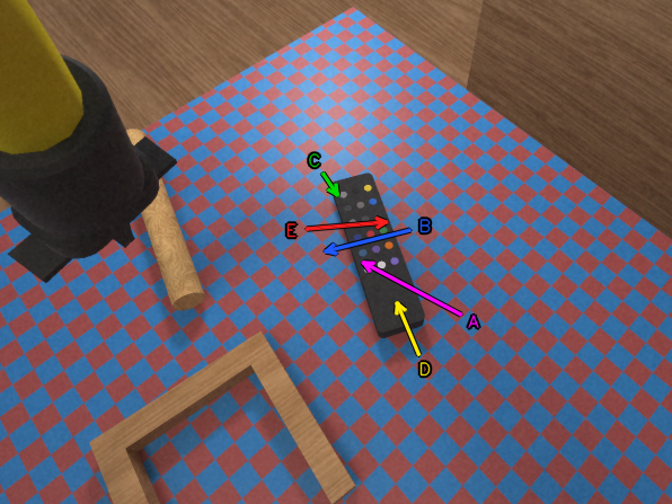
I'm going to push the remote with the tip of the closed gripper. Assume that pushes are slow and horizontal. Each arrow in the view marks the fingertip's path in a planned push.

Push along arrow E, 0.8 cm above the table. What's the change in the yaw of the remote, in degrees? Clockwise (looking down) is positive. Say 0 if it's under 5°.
30
